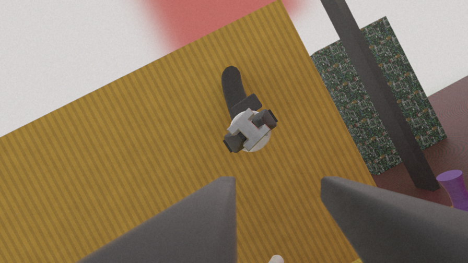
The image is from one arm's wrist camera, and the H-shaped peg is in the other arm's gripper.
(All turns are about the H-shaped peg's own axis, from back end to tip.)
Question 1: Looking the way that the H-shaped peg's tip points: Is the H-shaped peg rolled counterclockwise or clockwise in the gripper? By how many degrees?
11° clockwise
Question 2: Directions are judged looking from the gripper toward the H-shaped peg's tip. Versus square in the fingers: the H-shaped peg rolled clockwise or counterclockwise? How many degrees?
11° clockwise
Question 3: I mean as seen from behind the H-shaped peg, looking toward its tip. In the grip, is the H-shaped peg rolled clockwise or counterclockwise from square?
clockwise
